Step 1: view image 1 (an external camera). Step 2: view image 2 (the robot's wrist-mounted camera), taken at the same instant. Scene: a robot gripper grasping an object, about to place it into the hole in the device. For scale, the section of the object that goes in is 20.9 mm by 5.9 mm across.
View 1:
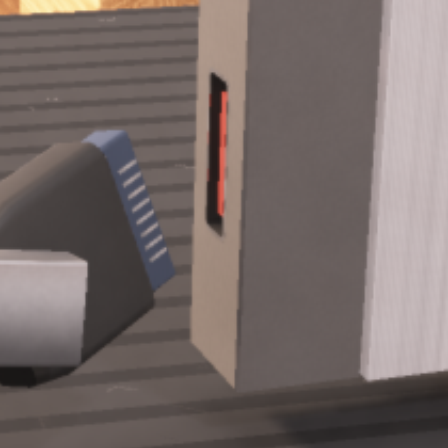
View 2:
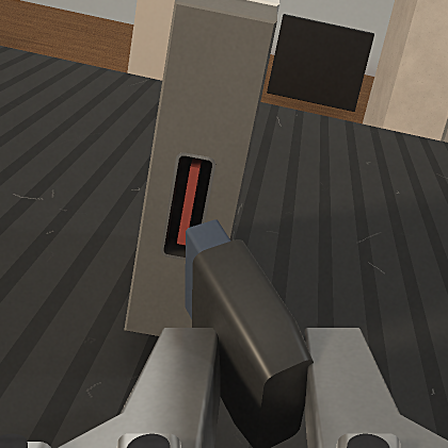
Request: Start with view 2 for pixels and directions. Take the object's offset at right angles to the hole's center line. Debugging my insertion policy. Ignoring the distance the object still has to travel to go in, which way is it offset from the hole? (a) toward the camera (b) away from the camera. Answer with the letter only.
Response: b
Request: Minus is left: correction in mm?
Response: -5 mm
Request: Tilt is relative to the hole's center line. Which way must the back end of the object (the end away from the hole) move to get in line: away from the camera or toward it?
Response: Toward it
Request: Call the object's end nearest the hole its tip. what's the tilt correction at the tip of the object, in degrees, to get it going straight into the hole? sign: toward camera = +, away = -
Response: -12°
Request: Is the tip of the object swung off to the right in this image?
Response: No.
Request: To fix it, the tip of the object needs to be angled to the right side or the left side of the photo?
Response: It needs to be angled to the right side.
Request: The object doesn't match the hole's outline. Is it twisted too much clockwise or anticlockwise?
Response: anticlockwise
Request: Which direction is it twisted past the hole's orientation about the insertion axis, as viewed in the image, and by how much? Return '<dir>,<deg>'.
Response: counterclockwise,11
